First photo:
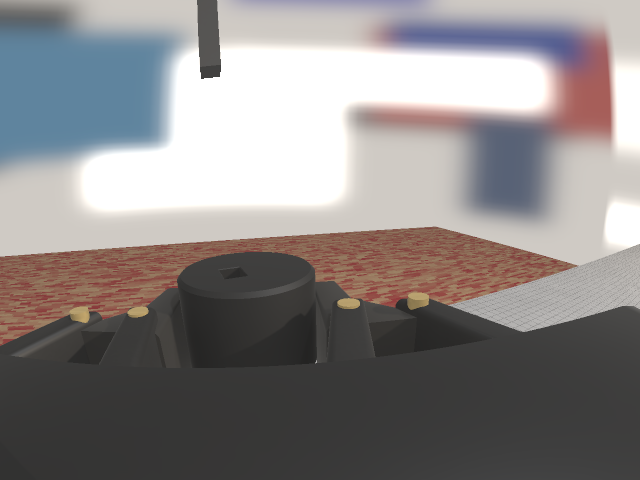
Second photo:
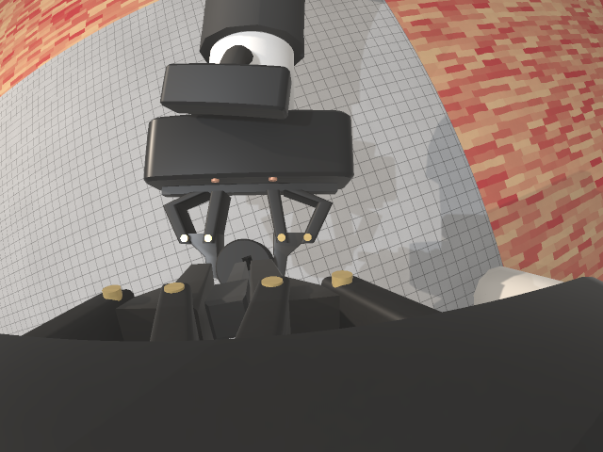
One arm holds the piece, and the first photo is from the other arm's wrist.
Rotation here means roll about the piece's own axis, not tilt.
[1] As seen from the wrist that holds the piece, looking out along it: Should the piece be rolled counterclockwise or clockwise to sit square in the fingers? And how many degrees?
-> clockwise, 7°
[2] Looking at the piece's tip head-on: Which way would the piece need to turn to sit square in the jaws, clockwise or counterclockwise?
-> counterclockwise
